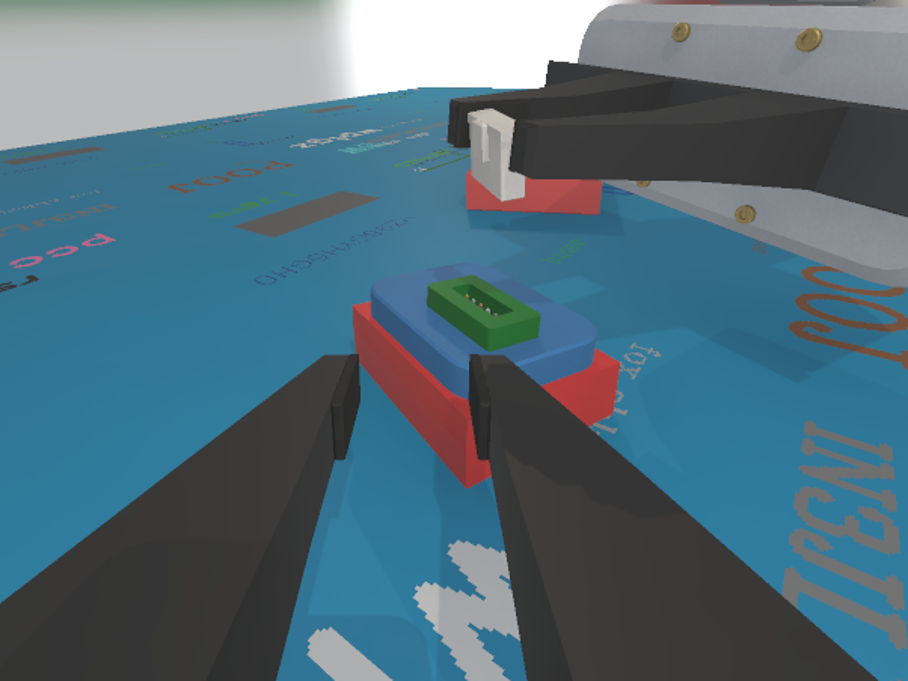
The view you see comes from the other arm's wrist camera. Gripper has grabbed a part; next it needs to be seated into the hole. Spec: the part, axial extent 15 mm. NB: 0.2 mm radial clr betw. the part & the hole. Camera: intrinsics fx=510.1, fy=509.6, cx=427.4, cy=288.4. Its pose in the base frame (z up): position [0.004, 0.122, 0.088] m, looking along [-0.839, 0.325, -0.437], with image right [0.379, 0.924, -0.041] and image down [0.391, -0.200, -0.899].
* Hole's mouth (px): (481, 298)
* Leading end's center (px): (496, 186)
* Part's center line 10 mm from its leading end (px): (496, 141)
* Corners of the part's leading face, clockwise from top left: (470, 176), (492, 172), (525, 197), (501, 202)
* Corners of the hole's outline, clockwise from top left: (450, 287), (469, 283), (515, 311), (494, 316)
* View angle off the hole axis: 65°
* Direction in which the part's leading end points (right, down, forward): [0.08, 0.85, 0.52]
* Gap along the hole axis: 27 mm
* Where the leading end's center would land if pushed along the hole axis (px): (488, 298)
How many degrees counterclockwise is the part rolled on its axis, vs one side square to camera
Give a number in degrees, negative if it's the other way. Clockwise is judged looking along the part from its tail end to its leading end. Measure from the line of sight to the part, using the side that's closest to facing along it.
22
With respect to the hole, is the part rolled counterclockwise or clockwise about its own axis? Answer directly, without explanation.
Clockwise
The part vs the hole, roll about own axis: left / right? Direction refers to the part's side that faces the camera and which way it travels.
Left
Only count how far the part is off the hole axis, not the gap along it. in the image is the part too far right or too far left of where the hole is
too far right
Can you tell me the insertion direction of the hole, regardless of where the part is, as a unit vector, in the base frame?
[0.01, -0.07, -1.00]
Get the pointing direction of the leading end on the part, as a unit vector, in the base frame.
[-0.07, 0.07, -0.99]
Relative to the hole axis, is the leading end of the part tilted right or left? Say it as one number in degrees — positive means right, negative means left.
5
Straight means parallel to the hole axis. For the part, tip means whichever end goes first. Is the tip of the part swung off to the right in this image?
Yes.
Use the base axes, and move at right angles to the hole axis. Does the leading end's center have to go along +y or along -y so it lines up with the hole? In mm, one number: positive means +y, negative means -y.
-2
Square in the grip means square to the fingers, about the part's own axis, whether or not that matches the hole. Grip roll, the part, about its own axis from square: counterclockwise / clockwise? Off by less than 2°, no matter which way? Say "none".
Clockwise
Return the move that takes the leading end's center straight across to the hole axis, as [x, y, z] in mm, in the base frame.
[-0.6, -1.6, 0.1]
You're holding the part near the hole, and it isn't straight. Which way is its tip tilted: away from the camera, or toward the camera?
away
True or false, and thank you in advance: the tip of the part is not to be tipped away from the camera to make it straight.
True
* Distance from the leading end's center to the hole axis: 2 mm
